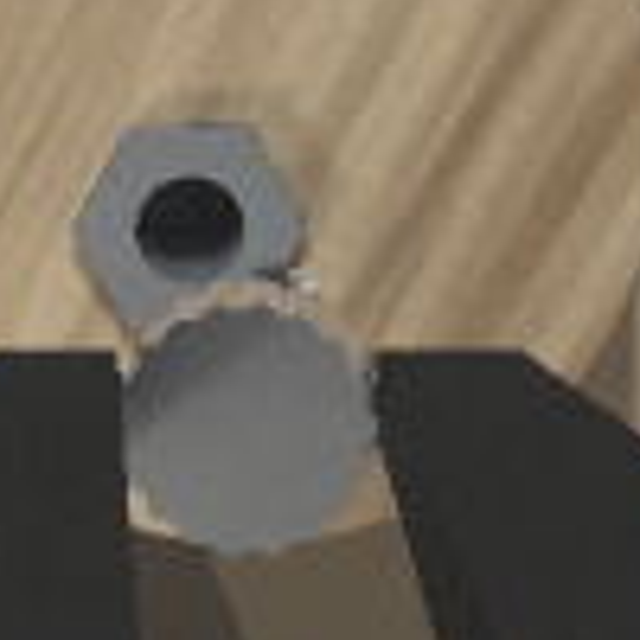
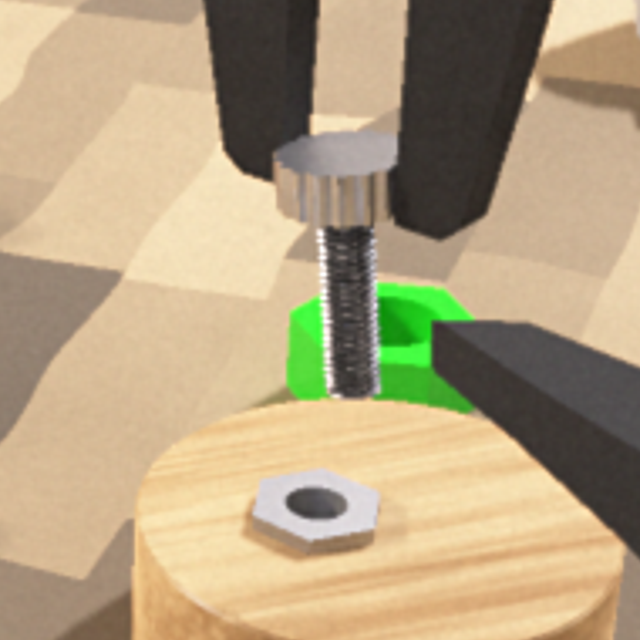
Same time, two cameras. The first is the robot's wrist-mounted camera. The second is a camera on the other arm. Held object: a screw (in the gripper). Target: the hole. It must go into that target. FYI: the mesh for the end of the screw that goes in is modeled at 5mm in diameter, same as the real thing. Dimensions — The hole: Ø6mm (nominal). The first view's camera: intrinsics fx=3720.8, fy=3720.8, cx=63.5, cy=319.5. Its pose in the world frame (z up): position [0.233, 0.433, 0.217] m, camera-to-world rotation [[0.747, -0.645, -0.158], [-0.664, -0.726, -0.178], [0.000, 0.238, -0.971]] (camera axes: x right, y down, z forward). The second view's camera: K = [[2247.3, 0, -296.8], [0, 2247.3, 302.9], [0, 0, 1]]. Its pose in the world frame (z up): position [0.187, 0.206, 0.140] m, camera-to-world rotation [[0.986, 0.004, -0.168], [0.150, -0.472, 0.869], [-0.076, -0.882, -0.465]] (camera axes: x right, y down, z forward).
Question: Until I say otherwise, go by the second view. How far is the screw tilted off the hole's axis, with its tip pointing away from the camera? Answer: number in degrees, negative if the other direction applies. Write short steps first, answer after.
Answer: Tip at (353, 390)
20 mm back along its center line: (344, 188)
If it were straight, that would be at (366, 194)
The difference has a component of 6.3 px further from the camera
At about 4.81 px/mm, that's 6.3 / 4.81 = 1.3 mm
Its rear end leans asin(1.3 / 20) = 4° that way, so its tip points nearer to the camera
Answer: -4

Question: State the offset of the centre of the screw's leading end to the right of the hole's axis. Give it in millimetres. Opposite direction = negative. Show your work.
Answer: Tip at (353, 390), hole at (316, 503)
Gap along the axis ≈ 14.7 mm
Pushed straight in, it lands at (344, 523)
Its miss has a component of 29.0 px to the right
Scale that way ≈ 10.81 px/mm
Offset = 29.0 / 10.81 = 2.7 mm
Answer: 2.7

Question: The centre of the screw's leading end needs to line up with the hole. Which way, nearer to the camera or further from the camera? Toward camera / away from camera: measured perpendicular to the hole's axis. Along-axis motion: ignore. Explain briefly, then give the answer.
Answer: The second view: tip at (353, 390), hole at (316, 503)
The first view: tip at (275, 310), hole at (190, 230)
Let g be the gap along the axis, d the offset away from the second view's camera, and s the offset to the right in the second view
s ≈ 2.7 mm
In the second view it looks 10.6 mm out along the axis: 0.84 g + 0.54 d = 10.6
In the first view it looks 4.7 mm out along the axis: 0.22 g - 0.88 d - 0.42 s = 4.7
Solving: g = 14.5 mm, d = -3.0 mm
Answer: Further

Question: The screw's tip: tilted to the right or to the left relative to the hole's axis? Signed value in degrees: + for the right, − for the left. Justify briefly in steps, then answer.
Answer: Tip at (353, 390)
20 mm back along its center line: (344, 188)
If it were straight, that would be at (366, 194)
The difference has a component of 21.9 px to the left
At about 11.74 px/mm, that's 21.9 / 11.74 = 1.9 mm
Its rear end leans asin(1.9 / 20) = 5° that way, so its tip points to the right
Answer: 5
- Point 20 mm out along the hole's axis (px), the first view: (203, 316)
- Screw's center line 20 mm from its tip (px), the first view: (250, 411)
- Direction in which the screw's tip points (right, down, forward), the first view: [0.11, -0.24, 0.97]
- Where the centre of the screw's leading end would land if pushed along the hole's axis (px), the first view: (261, 247)

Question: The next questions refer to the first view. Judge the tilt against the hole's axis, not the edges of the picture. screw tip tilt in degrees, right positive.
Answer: 7

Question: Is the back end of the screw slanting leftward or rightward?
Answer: It slants leftward.
